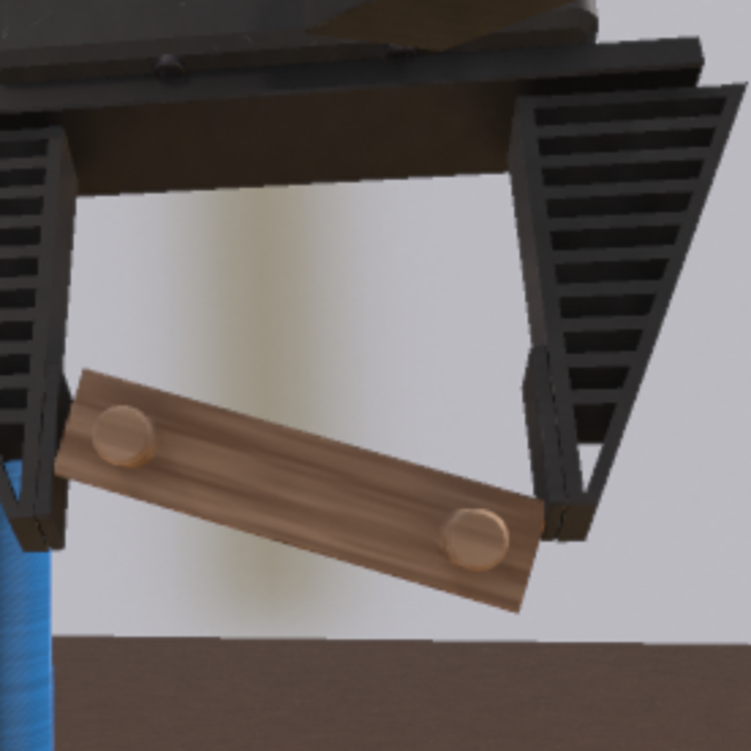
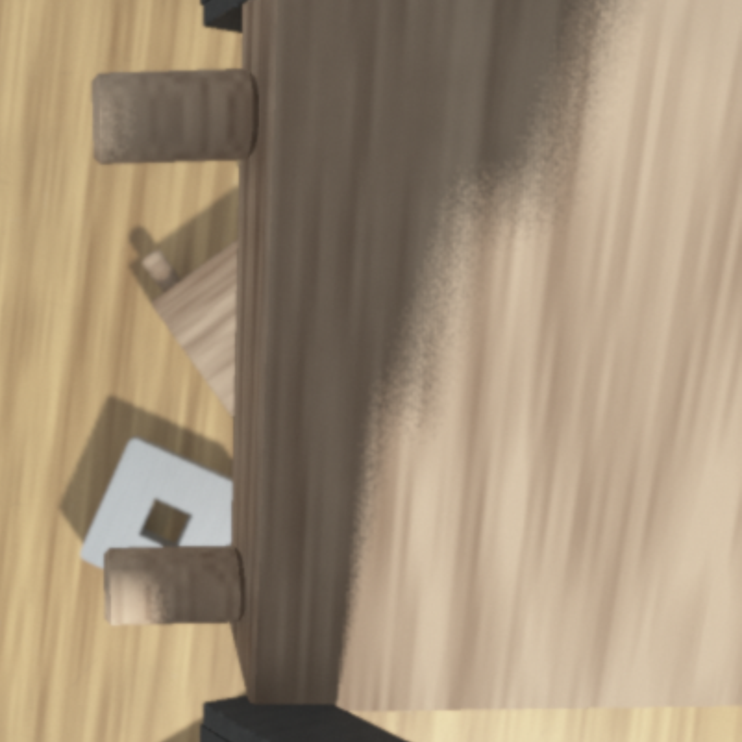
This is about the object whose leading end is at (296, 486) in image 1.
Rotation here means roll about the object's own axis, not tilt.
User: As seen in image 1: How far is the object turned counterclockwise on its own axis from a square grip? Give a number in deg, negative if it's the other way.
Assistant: -18
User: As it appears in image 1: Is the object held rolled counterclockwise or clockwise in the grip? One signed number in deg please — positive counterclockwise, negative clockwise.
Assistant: -18
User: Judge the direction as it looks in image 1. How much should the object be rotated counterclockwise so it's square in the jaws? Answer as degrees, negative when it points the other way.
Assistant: 18
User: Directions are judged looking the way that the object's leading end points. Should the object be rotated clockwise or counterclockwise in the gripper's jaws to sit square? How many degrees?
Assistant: clockwise, 18°
